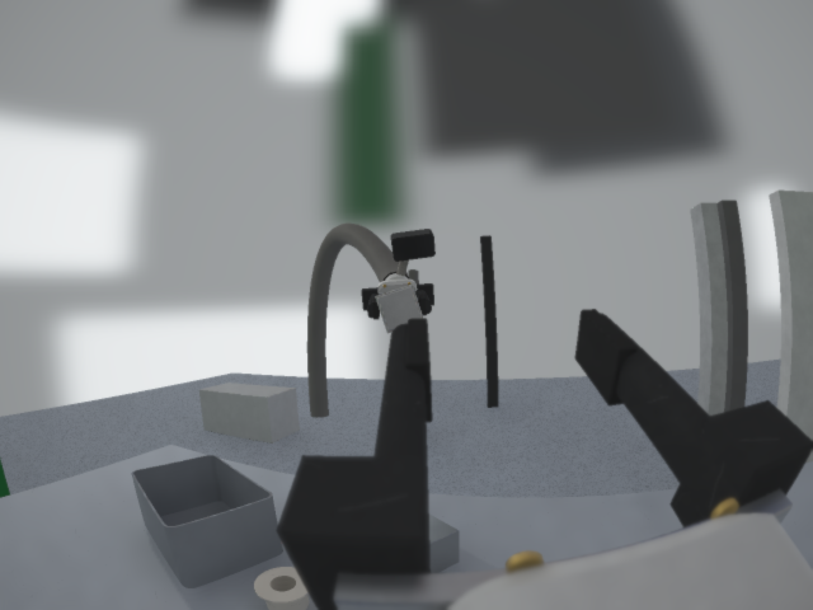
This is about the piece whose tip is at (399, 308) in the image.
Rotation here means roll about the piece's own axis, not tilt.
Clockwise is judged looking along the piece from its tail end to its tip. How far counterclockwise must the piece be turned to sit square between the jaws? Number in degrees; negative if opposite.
14
